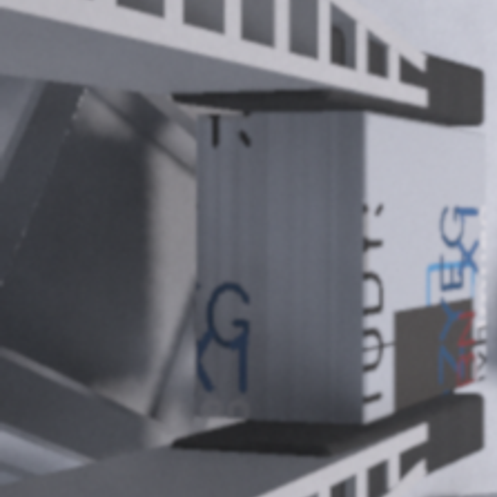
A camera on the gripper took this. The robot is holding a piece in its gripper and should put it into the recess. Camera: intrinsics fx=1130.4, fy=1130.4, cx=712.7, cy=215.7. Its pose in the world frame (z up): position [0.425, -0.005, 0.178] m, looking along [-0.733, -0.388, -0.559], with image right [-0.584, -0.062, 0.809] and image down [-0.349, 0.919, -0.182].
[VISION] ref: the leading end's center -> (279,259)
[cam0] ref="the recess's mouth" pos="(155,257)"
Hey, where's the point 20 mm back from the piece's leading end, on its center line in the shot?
(416,261)
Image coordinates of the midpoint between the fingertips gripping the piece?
(420,259)
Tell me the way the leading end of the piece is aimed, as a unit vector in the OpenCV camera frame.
[-0.98, 0.00, 0.19]
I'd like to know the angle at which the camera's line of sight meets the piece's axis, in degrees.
58°
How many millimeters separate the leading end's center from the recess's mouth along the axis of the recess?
19 mm
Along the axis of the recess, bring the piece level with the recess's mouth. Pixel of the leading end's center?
(160,258)
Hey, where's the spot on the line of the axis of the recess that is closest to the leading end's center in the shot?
(274,257)
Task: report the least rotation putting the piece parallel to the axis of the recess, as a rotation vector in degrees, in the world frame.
[-1, 3, 0]
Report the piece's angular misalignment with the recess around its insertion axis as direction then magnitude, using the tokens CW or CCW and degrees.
CCW 28
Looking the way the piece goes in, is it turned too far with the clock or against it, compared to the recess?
Against it
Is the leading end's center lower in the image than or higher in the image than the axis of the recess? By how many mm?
0 mm
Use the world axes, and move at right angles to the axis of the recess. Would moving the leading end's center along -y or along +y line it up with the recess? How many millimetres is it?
0 mm
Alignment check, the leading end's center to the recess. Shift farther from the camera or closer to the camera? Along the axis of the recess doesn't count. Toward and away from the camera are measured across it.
Closer
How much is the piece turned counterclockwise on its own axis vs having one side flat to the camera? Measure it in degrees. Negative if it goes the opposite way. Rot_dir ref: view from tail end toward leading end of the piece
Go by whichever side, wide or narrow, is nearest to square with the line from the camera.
3
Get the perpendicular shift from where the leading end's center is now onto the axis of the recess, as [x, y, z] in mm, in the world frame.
[1.1, 0.2, 0.4]
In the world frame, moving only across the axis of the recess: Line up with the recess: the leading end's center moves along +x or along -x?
+x
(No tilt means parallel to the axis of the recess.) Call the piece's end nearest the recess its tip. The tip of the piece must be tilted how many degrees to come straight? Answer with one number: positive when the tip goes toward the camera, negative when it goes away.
-4°
